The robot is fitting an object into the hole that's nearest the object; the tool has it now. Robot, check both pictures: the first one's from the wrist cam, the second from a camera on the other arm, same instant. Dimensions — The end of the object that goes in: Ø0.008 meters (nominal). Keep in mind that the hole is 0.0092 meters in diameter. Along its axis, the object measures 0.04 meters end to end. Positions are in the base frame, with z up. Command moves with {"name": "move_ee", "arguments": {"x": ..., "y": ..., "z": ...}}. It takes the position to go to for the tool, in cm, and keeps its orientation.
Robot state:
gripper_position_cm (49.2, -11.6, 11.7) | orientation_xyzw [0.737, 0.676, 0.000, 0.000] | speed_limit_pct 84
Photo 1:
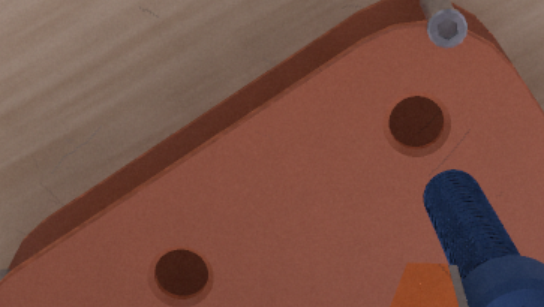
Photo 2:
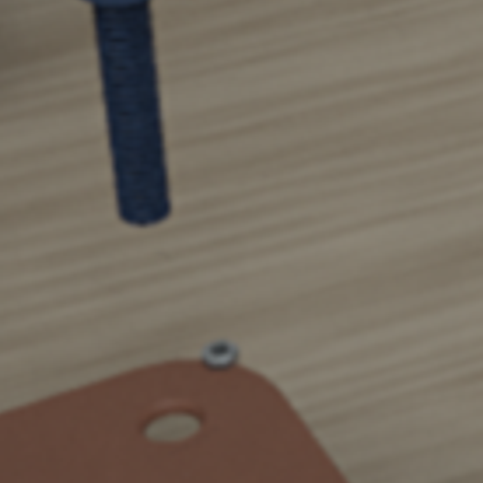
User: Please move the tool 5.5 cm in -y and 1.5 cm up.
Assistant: {"name": "move_ee", "arguments": {"x": 49.2, "y": -17.1, "z": 13.2}}
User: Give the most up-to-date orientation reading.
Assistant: [0.737, 0.676, 0.000, 0.000]
